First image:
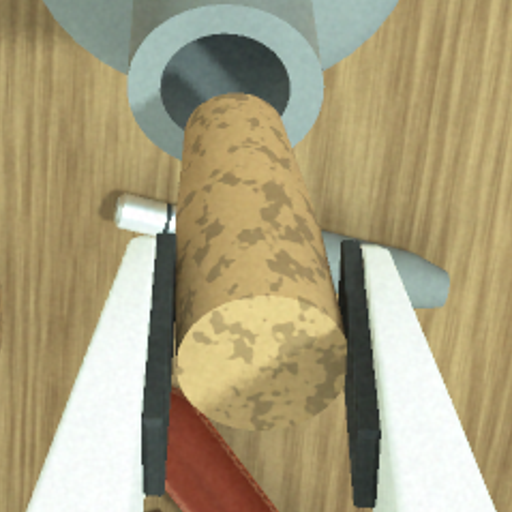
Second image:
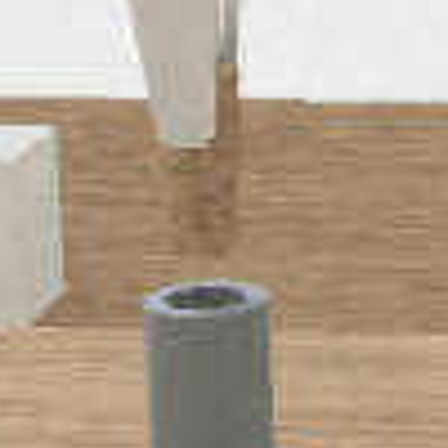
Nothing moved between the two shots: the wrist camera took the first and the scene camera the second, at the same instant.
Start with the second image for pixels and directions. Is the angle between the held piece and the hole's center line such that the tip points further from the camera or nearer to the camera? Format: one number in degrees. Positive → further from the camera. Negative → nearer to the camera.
-3
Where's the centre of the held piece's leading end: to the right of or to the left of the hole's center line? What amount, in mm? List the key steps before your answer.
Tip at [204, 251], hole at [205, 298]
Gap along the axis ≈ 7.8 mm
Pushed straight in, it lands at [206, 296]
Its miss has a component of 1.0 px to the right
Scale that way ≈ 6.13 px/mm
Offset = 1.0 / 6.13 = 0.2 mm
=> right, 0.2 mm
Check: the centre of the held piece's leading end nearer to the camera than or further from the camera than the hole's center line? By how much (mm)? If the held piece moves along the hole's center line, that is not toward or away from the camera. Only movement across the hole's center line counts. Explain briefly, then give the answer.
The second image: tip at [204, 251], hole at [205, 298]
The first image: tip at [234, 135], hole at [225, 89]
Let g be the gap along the axis, d the offset away from the second image's camera, and s the offset to the right in the second image
s ≈ 0.2 mm
In the second image it looks 7.7 mm out along the axis: 0.96 g + 0.28 d = 7.7
In the first image it looks 0.8 mm across the axis (right is positive): 0.99 d + 0.13 s = 0.8
Solving: g = 7.8 mm, d = 0.8 mm
=> further, 0.8 mm
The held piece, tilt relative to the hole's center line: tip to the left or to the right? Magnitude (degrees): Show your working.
Tip at [204, 251]
10 mm back along its center line: [202, 192]
If it were straight, that would be at [202, 192]
The difference has a component of 0.0 px to the right
At about 6.18 px/mm, that's 0.0 / 6.18 = 0.0 mm
Its back end leans asin(0.0 / 10) = 0° that way
=> 0°
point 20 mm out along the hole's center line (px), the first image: [229, 215]
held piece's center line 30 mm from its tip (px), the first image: [262, 360]
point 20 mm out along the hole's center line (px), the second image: [200, 181]
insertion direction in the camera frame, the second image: [0.00, 0.97, 0.23]
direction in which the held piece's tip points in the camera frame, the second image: [0.01, 0.98, 0.18]
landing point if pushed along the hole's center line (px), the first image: [232, 89]
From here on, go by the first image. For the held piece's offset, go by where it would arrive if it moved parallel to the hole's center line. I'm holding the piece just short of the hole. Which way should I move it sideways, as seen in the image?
Left.
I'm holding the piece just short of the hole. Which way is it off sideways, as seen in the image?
Right.
